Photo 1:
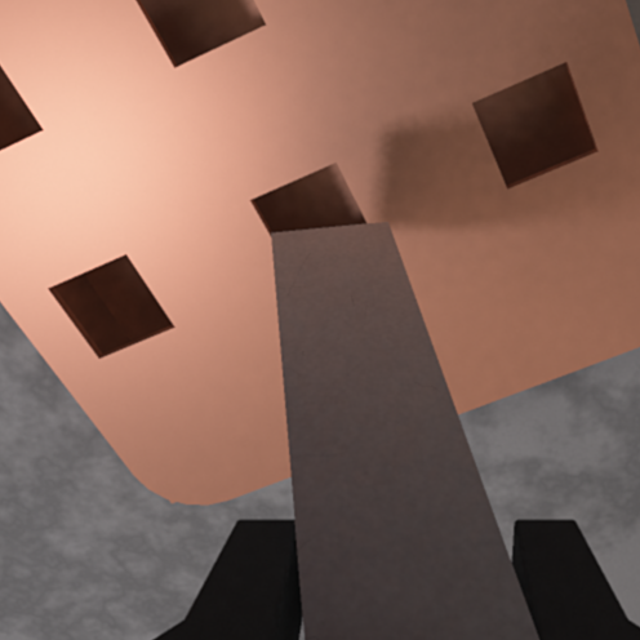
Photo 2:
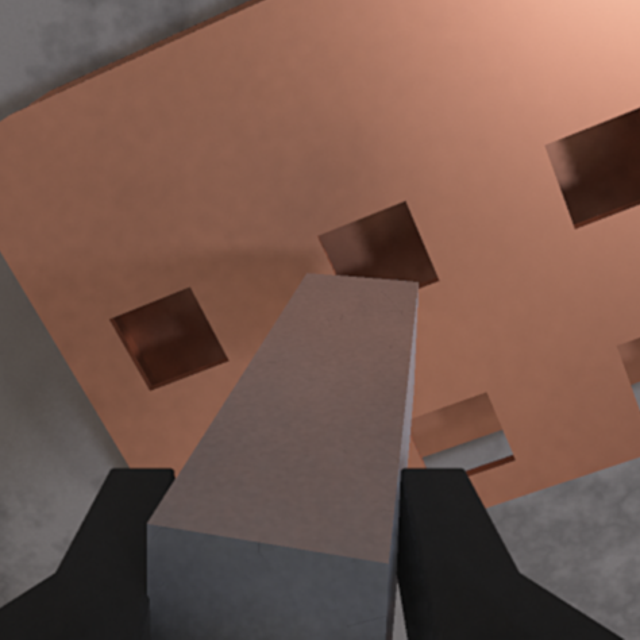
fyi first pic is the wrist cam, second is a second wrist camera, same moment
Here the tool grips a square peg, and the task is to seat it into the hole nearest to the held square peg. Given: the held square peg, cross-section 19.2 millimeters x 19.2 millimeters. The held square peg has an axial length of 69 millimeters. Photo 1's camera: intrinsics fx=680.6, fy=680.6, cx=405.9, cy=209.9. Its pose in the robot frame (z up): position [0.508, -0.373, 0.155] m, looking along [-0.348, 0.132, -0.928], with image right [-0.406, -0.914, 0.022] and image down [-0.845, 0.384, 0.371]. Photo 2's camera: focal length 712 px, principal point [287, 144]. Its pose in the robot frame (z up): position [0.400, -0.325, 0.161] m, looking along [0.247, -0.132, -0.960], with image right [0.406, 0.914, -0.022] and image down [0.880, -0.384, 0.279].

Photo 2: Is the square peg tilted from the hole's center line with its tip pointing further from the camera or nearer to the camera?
Further
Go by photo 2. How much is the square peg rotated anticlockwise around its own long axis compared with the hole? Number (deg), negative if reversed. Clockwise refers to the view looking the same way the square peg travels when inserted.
-24
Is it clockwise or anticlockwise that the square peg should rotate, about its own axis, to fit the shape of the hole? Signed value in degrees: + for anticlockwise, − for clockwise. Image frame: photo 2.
24
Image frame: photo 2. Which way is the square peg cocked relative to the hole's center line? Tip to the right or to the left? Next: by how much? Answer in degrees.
Right, 9°
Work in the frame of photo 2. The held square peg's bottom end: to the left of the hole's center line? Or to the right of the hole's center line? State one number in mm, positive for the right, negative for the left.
-6.0
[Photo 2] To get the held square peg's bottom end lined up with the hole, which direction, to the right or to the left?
Right
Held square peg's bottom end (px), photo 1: [332, 274]
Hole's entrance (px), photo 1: [314, 222]
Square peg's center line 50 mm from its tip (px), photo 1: [387, 543]
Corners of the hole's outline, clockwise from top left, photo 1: [249, 200], [336, 162], [377, 243], [294, 277]
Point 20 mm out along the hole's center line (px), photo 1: [302, 265]
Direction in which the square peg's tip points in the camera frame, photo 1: [-0.21, -0.51, 0.84]
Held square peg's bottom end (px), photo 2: [360, 331]
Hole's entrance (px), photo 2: [378, 258]
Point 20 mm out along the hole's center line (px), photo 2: [390, 306]
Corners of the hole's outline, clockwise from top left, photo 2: [317, 236], [405, 200], [439, 281], [353, 313]
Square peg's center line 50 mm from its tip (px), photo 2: [306, 506]
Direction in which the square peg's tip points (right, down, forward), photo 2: [0.21, -0.11, 0.97]
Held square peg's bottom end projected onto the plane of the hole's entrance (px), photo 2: [350, 264]
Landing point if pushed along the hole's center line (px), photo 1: [342, 216]
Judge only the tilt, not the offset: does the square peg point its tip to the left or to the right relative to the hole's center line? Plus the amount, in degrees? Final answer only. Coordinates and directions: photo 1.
Left, 13°
